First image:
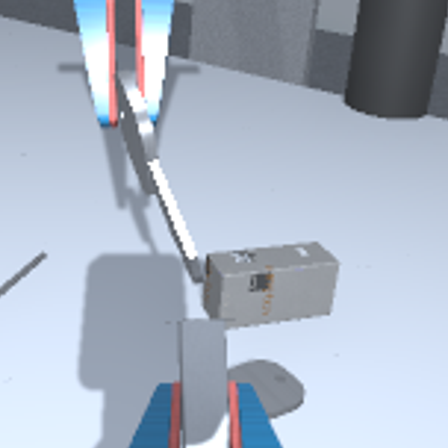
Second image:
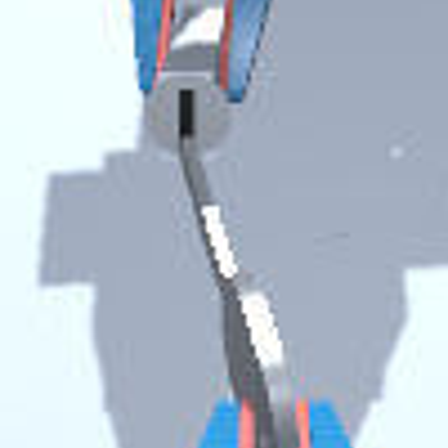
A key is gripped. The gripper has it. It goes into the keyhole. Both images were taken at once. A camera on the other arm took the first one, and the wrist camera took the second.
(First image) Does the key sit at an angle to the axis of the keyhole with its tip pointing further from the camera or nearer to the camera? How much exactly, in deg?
Nearer, 30.6 deg
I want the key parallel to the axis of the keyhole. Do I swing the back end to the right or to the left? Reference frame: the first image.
Right
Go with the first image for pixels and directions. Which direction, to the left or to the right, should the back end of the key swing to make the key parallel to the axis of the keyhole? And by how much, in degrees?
Right, 17.5 deg
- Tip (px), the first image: [198, 280]
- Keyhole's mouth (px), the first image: [200, 320]
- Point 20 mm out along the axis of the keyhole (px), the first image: [196, 221]
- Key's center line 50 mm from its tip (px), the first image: [129, 116]
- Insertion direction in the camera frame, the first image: [0.04, 0.99, -0.11]
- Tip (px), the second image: [183, 143]
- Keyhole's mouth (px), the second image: [187, 115]
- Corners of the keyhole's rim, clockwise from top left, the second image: [178, 89], [194, 89], [195, 141], [180, 141]
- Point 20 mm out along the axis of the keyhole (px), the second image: [178, 153]
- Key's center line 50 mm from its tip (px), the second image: [270, 426]
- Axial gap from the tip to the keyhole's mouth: 8 mm
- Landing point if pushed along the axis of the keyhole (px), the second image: [187, 128]
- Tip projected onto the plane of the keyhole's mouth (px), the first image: [200, 320]
